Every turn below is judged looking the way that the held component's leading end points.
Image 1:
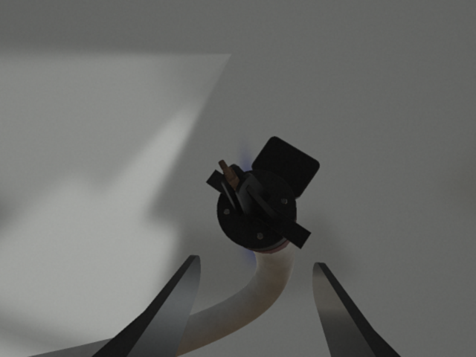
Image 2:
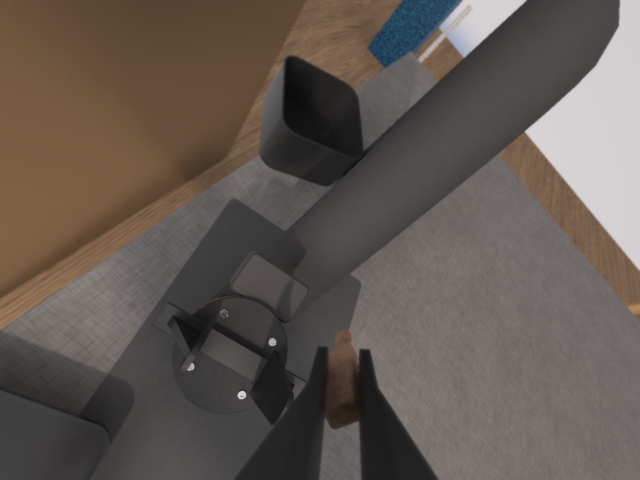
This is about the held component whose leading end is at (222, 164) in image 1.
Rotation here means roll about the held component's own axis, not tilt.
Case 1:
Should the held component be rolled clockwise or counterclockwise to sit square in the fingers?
Clockwise
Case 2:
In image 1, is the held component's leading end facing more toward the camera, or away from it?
Toward
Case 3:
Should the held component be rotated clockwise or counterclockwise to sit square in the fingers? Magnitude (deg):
Clockwise, 26.6°
